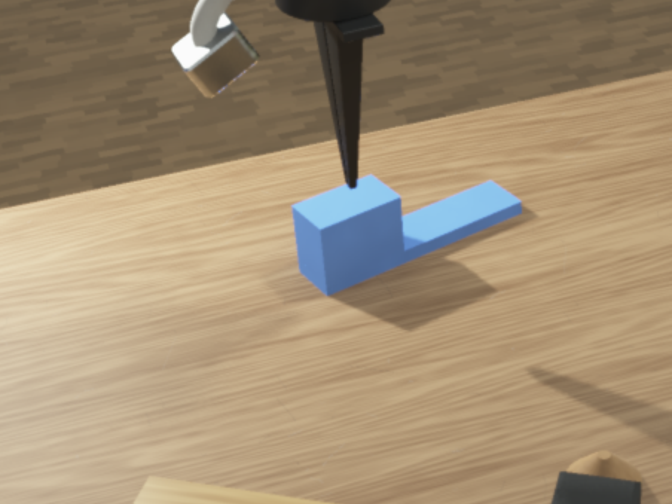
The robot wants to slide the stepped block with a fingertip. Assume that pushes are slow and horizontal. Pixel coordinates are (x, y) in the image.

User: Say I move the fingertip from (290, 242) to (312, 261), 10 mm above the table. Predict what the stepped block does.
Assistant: It slides, and turns counterclockwise by about 15° (seen from above).
